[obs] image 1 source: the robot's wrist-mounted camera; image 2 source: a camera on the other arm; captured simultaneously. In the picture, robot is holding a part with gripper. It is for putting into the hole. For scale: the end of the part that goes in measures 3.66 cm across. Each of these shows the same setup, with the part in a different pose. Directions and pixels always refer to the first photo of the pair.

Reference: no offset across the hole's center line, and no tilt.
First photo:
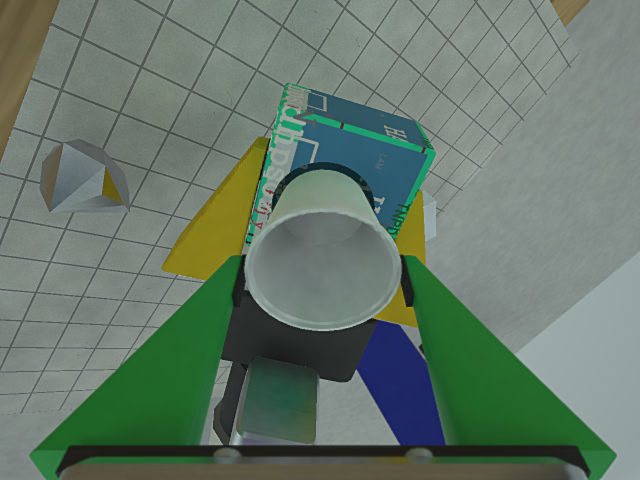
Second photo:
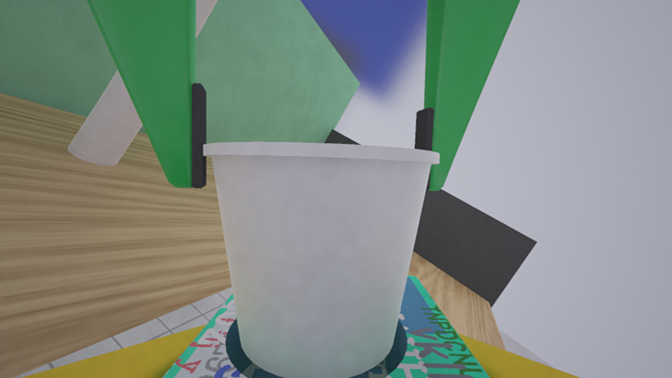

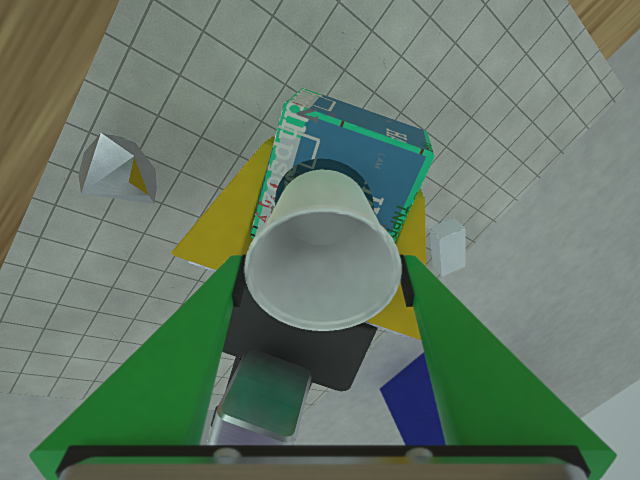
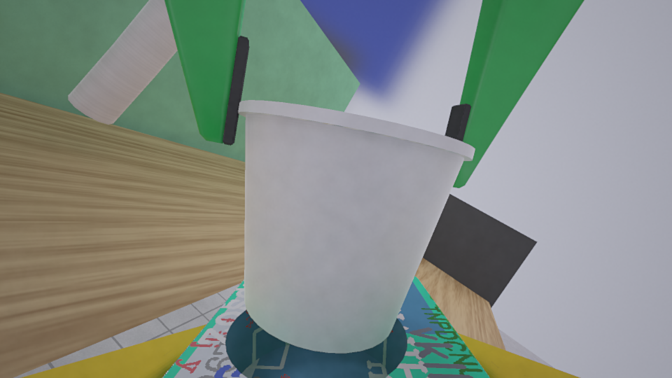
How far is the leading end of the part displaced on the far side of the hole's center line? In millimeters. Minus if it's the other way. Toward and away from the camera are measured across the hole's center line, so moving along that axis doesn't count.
-1.4
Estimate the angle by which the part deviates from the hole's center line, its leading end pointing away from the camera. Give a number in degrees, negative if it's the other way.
-3
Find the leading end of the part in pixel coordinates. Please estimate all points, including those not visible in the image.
(323, 210)
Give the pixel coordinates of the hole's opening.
(323, 206)
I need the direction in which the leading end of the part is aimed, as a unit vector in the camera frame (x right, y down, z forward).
[0.00, -0.55, 0.83]
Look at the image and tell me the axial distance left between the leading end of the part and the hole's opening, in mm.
6.0

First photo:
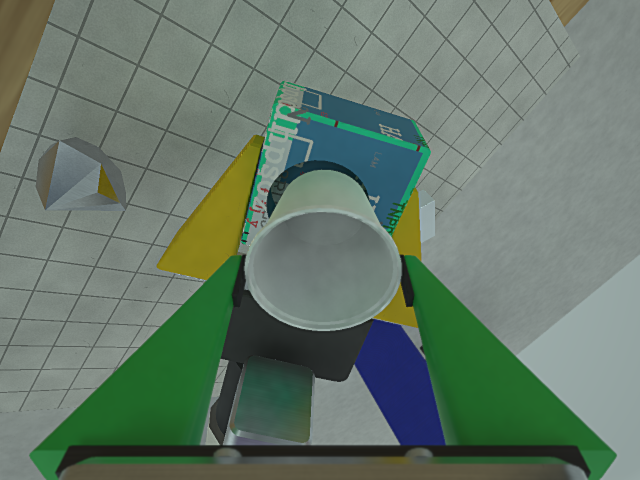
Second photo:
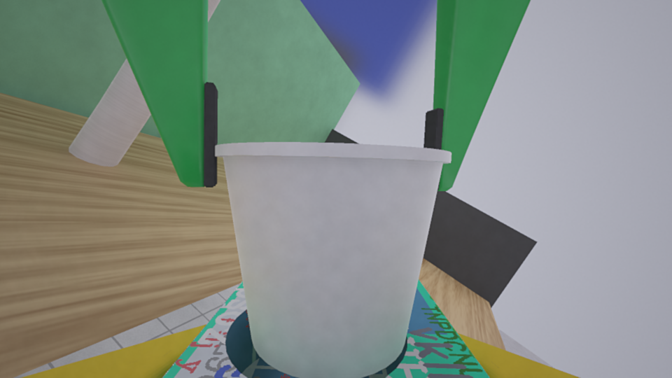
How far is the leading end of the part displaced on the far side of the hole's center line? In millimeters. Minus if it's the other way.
0.7
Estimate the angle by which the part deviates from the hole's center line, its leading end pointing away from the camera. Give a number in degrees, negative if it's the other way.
0
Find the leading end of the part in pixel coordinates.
(324, 210)
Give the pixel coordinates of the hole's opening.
(318, 208)
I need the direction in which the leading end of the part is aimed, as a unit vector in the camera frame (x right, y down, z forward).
[0.01, -0.55, 0.83]
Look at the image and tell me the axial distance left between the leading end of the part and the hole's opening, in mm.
0.3

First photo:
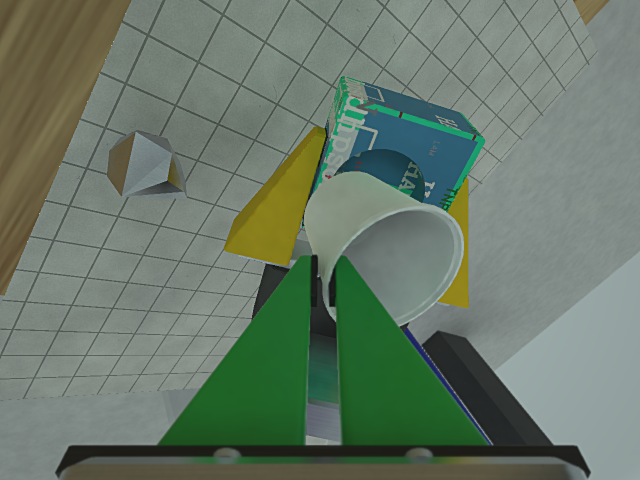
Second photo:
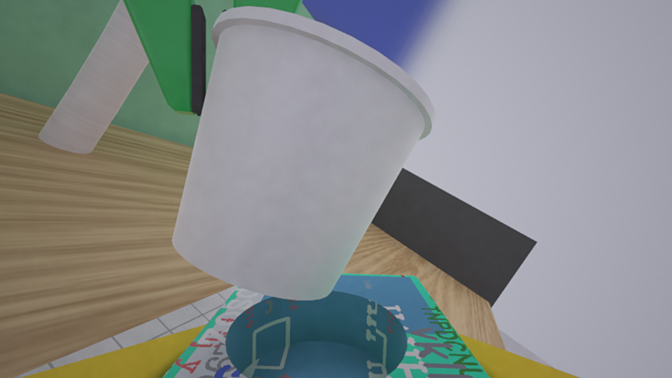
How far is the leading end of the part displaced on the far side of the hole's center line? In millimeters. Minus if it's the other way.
-3.7
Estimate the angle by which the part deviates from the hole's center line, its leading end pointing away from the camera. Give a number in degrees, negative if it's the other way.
-4
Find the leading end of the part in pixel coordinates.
(346, 212)
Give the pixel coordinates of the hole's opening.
(376, 194)
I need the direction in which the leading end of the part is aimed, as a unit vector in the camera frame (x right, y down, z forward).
[-0.35, -0.52, 0.78]
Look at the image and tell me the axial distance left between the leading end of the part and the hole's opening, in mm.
17.6

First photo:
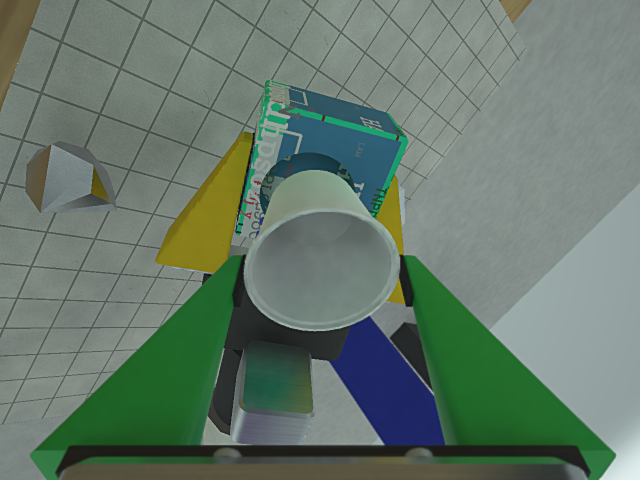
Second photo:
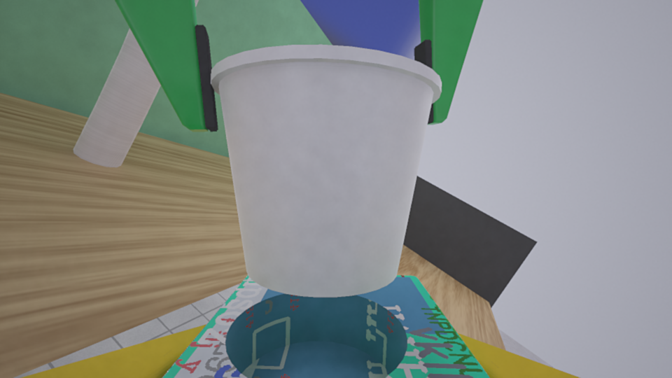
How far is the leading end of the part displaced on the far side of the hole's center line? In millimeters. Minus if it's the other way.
-1.9
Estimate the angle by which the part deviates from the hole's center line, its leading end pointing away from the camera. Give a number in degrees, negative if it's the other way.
0
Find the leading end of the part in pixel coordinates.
(313, 210)
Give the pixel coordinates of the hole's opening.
(307, 197)
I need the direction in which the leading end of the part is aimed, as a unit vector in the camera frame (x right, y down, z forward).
[-0.10, -0.55, 0.83]
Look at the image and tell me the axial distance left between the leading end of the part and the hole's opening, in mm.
15.0

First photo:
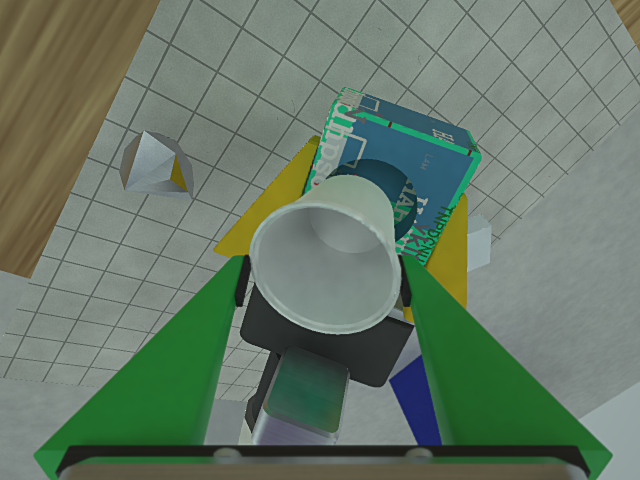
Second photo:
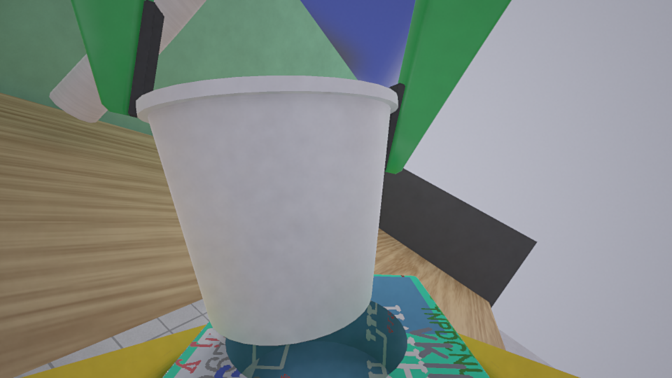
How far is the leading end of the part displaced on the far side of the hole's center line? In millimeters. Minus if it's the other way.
1.5
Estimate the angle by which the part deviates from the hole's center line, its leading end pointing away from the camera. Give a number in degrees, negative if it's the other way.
-1
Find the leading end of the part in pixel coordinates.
(349, 216)
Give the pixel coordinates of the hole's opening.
(366, 206)
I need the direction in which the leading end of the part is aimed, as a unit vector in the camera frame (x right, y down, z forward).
[0.27, -0.48, 0.84]
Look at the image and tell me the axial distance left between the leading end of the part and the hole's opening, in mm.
9.1
